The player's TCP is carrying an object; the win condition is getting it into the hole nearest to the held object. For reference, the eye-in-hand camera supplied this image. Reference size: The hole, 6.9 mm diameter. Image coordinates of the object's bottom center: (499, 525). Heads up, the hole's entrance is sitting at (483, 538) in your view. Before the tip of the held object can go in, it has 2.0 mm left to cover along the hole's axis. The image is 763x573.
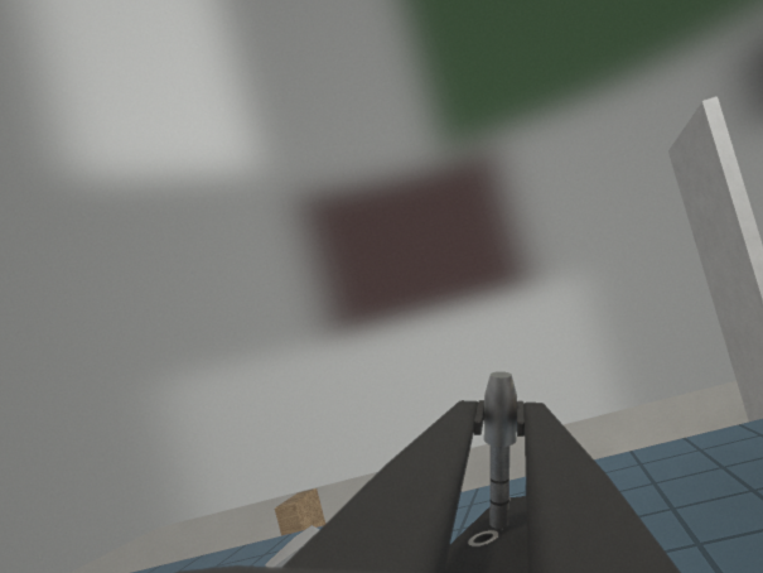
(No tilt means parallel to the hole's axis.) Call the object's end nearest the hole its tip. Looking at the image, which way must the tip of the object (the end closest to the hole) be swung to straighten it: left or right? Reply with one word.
right
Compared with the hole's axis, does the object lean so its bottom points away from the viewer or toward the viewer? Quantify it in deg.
15° away
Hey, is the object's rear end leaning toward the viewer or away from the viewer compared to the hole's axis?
Toward
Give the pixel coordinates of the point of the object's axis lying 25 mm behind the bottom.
(500, 454)
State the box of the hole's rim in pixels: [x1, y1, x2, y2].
[473, 533, 493, 543]
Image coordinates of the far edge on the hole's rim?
(482, 534)
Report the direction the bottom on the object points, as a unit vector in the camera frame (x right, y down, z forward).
[-0.01, 0.98, 0.18]
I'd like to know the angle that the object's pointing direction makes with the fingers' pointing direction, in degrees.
90
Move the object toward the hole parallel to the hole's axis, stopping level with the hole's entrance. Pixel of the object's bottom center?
(500, 531)
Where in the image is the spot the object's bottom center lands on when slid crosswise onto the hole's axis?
(481, 532)
